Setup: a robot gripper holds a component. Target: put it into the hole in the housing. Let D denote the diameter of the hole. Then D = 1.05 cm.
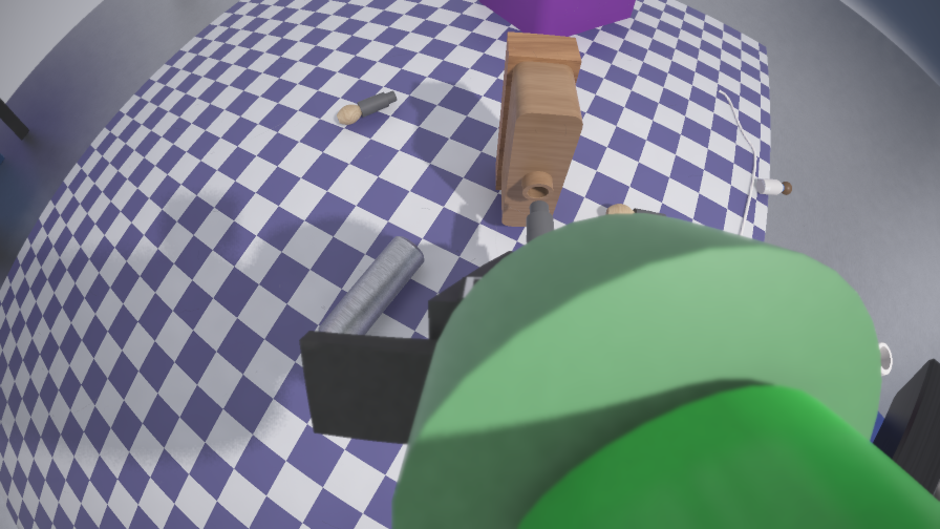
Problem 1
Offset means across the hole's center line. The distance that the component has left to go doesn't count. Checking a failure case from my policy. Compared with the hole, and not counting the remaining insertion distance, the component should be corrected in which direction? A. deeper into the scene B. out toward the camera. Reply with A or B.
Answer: A
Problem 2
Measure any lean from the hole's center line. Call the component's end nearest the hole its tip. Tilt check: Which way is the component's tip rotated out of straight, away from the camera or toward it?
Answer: The tip is rotated 5.2° away from the camera.
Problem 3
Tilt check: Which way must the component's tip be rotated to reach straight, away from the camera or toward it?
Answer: The tip must be rotated 5.2° toward the camera.
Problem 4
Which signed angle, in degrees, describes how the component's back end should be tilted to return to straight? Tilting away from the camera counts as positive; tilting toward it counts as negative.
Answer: +5.2°
